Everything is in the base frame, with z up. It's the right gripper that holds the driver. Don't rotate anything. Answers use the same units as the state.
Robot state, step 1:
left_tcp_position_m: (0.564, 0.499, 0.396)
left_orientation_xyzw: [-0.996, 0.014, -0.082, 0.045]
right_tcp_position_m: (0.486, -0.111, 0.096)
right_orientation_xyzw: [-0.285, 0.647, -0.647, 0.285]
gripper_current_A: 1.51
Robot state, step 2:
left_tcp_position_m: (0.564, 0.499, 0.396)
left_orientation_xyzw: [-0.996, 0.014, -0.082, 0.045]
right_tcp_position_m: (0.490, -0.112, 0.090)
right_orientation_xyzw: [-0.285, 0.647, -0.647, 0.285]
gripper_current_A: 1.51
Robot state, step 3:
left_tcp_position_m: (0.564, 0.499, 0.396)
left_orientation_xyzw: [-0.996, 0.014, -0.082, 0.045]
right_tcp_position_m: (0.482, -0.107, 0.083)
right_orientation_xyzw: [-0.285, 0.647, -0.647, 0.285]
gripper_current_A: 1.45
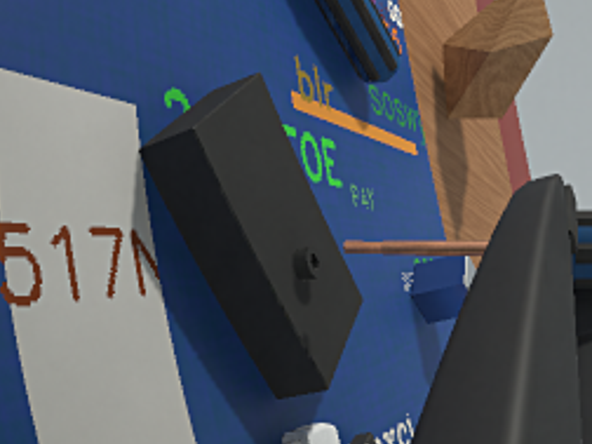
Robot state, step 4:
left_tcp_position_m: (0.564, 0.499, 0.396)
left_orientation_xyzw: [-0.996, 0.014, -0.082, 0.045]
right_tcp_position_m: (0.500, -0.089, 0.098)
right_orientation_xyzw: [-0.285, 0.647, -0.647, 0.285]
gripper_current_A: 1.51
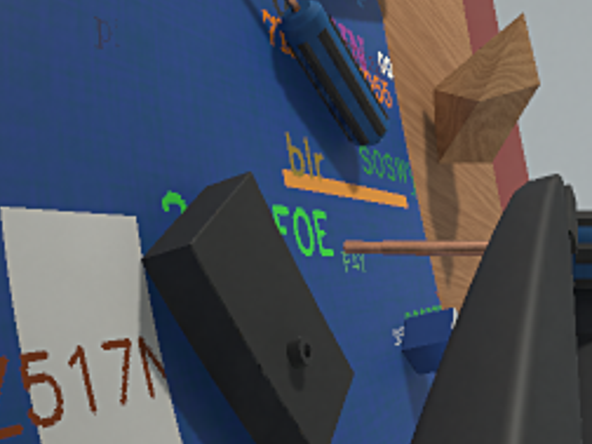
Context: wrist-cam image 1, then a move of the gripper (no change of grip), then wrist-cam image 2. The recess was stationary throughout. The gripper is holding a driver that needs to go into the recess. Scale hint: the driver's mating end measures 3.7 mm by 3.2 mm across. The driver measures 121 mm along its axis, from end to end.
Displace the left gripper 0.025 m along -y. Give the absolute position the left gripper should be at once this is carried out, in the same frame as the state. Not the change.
(0.564, 0.474, 0.396)

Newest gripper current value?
1.51 A

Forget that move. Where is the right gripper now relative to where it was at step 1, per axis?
(0.014, 0.022, 0.002)
